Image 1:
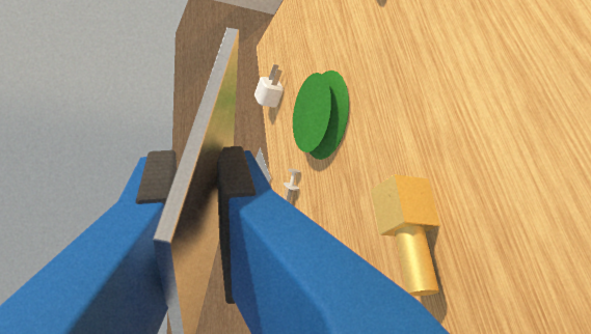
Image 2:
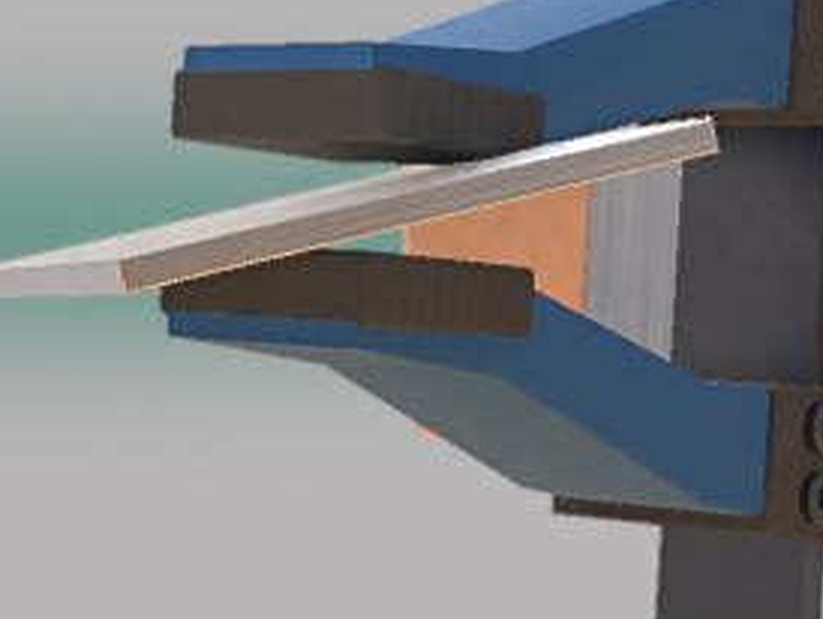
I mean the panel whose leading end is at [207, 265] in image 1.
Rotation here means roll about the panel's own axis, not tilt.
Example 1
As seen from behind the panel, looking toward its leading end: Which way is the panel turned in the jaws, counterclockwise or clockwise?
clockwise
